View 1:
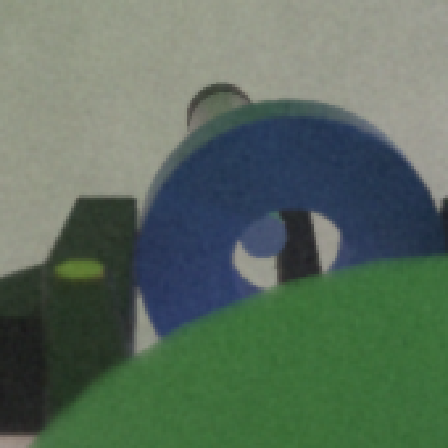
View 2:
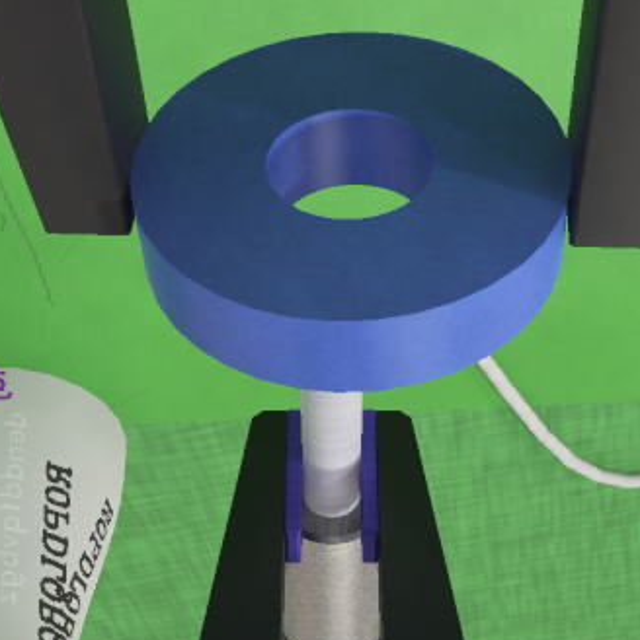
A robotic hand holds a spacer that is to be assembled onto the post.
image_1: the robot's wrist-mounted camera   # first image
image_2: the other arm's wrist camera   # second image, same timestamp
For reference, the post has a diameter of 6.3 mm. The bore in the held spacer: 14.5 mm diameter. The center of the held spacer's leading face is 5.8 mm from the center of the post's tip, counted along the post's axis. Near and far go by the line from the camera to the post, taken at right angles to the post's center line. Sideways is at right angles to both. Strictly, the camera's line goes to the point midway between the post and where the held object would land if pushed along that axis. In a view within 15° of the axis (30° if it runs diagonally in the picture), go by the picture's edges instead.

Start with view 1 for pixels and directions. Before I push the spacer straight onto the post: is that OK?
Yes. It's lined up and straight, so push it straight on.

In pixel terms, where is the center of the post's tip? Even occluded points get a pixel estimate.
(263, 236)

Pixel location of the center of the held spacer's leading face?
(283, 240)

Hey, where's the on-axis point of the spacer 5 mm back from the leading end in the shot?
(287, 254)

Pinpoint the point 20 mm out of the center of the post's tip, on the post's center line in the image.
(284, 296)

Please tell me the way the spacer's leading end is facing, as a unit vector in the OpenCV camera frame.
[0.00, -0.28, 0.96]

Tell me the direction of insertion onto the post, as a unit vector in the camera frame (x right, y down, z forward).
[-0.04, -0.28, 0.96]

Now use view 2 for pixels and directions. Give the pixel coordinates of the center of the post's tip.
(330, 295)

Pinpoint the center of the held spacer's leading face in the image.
(352, 237)

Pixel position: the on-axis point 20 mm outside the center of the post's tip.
(329, 123)

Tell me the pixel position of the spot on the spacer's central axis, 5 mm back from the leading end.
(351, 195)

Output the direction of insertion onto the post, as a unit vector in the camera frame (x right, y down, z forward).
[0.00, 0.62, 0.78]

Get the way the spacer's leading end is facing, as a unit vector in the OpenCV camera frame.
[0.04, 0.63, 0.78]

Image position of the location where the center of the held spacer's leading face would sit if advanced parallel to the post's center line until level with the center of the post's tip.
(352, 283)

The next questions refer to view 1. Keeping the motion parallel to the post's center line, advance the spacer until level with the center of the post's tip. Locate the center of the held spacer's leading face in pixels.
(277, 224)
